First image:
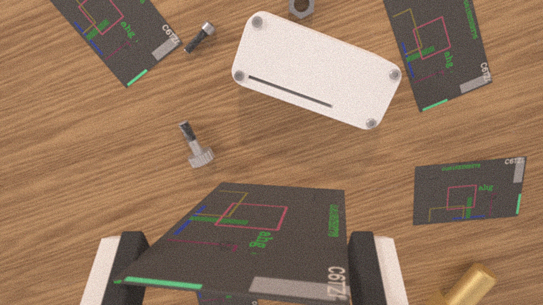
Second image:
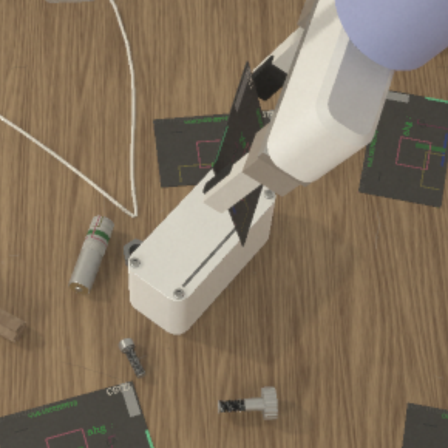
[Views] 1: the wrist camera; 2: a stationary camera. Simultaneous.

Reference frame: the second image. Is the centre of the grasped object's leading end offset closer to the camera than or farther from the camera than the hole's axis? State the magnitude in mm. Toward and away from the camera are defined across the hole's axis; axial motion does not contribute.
12.2 mm closer

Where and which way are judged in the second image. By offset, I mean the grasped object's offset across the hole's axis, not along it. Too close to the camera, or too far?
Too close.
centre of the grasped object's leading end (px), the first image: (281, 186)
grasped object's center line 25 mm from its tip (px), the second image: (250, 177)

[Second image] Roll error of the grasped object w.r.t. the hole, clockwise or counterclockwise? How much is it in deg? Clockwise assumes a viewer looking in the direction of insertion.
20.0° counterclockwise

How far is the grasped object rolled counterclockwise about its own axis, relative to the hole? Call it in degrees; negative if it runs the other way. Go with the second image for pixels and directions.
20.0
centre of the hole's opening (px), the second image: (212, 254)
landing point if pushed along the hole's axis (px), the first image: (278, 128)
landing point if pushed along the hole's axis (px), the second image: (246, 276)
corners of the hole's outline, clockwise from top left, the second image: (238, 222), (241, 224), (184, 287), (181, 285)
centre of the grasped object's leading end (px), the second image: (258, 199)
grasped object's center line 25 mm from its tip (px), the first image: (272, 205)
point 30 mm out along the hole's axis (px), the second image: (214, 227)
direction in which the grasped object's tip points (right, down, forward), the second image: [0.22, 0.32, 0.92]

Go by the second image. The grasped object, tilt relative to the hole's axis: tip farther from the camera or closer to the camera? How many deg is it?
7.5° farther

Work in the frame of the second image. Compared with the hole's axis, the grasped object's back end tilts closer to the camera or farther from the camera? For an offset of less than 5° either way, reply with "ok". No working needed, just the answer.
closer
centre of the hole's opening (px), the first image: (291, 92)

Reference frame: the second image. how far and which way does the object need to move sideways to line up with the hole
21.5 mm left

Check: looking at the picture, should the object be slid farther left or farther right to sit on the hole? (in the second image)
Farther left
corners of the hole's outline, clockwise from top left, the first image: (249, 74), (333, 105), (331, 108), (248, 78)
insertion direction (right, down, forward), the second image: [0.00, 0.42, 0.91]
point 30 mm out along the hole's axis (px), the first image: (294, 104)

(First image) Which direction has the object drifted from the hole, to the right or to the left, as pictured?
It has drifted to the left.

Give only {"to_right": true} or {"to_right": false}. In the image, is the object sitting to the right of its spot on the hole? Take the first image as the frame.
{"to_right": false}
